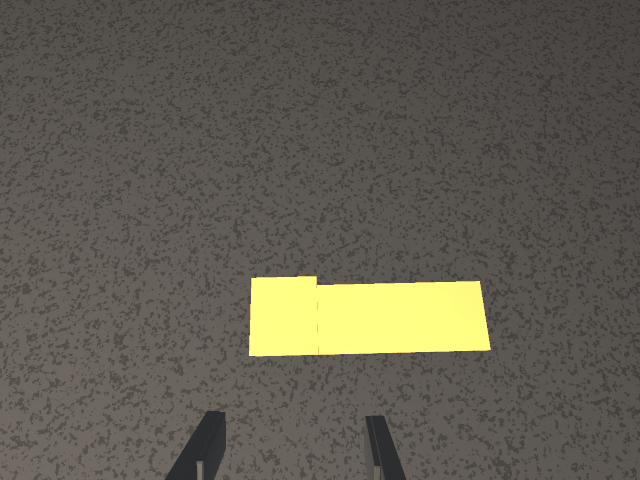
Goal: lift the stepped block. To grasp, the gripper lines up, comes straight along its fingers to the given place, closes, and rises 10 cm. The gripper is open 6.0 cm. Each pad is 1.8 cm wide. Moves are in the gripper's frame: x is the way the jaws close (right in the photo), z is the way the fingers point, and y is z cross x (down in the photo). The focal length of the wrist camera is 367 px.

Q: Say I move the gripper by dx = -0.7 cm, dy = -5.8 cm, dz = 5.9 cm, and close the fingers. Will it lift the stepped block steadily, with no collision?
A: Yes

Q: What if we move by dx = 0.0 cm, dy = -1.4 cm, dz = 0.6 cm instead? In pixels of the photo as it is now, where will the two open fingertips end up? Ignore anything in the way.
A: (229, 392) and (363, 396)

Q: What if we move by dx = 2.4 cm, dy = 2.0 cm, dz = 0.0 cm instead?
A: (280, 473) and (416, 477)

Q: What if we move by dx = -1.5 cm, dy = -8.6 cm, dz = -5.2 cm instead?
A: (111, 254) and (339, 259)

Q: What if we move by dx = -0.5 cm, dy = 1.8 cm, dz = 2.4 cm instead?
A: (229, 432) and (347, 435)
